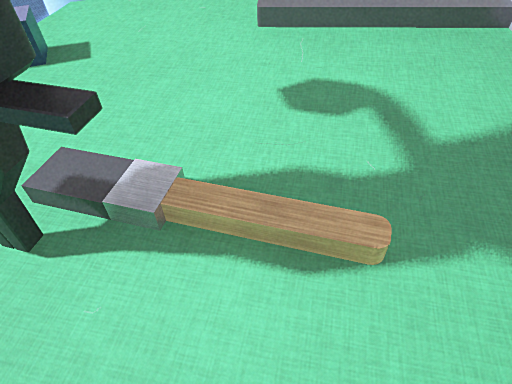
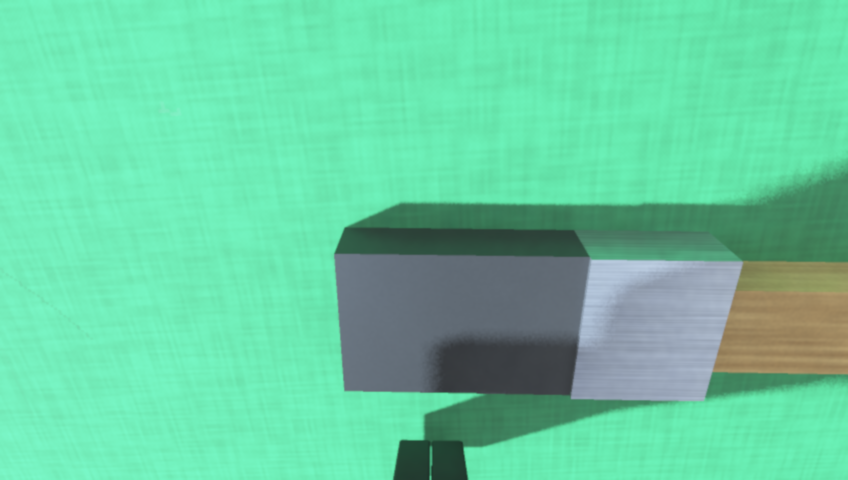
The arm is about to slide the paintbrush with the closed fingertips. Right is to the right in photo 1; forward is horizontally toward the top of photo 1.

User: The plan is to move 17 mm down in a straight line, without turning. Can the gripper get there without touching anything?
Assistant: No
